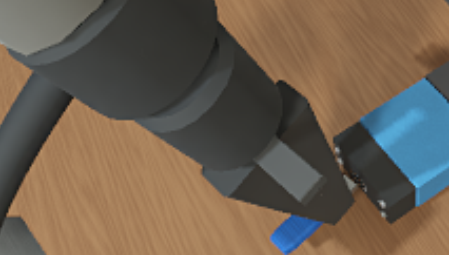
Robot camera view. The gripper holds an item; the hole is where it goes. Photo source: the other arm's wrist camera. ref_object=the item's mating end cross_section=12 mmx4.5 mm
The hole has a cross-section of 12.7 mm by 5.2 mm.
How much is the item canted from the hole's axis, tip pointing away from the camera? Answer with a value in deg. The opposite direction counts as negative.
4
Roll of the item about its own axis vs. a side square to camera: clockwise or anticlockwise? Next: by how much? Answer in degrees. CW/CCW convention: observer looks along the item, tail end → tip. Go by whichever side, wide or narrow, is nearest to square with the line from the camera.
Unclear from this view: probably between 7° anticlockwise and 51° anticlockwise. A closer look or another angle would help.
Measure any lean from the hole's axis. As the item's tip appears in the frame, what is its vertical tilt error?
Tip tilted up
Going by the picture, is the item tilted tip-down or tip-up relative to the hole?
tip-up
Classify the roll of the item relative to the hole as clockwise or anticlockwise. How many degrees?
Hard to tell from this view: somewhere between 34° clockwise and 10° anticlockwise. A closer look or another angle would help.
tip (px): (349, 180)
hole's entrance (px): (358, 180)
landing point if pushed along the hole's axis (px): (355, 175)
